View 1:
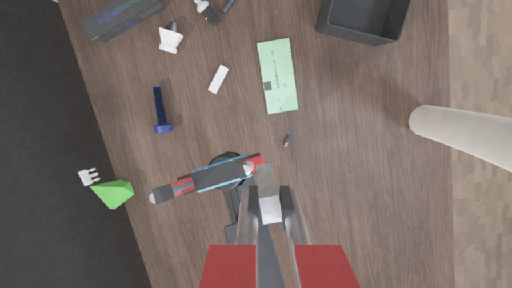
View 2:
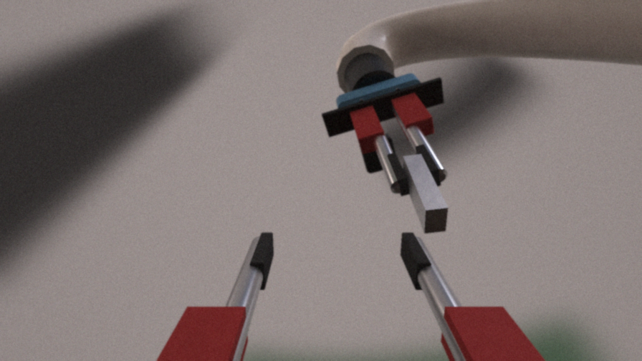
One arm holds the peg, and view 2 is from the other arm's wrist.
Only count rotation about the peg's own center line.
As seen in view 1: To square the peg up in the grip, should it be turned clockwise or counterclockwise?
Clockwise
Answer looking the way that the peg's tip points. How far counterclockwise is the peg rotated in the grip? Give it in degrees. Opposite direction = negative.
10
